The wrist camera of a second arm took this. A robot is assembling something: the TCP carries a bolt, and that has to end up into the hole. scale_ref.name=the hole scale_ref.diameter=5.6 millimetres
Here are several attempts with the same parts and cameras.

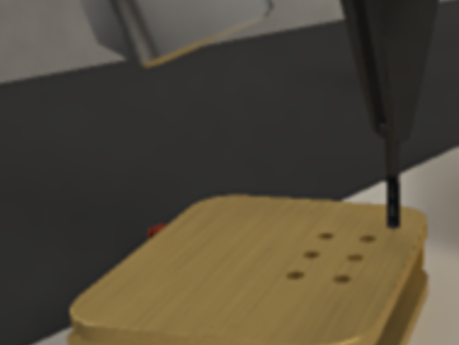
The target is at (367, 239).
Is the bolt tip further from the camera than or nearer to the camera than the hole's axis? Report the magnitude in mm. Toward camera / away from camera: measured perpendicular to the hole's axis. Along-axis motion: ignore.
further, 4.5 mm

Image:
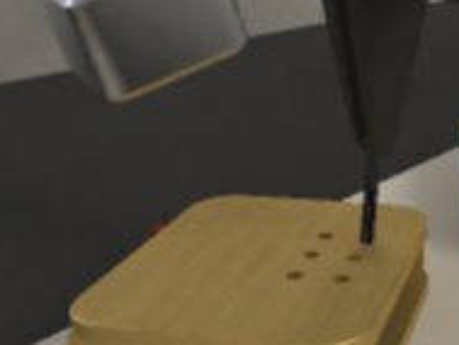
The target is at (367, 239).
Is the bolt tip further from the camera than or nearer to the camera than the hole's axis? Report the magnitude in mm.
nearer, 3.3 mm

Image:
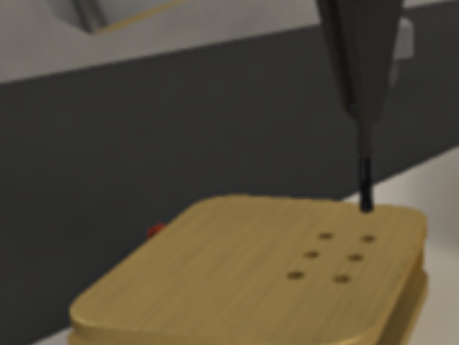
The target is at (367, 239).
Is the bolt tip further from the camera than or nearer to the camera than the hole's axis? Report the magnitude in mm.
0.0 mm

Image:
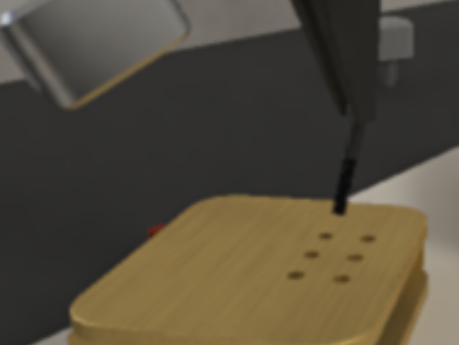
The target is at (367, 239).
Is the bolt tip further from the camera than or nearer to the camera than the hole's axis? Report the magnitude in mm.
nearer, 5.0 mm

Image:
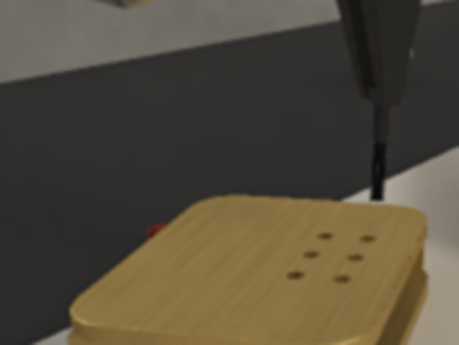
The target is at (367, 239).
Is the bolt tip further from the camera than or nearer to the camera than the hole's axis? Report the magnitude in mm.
nearer, 8.0 mm
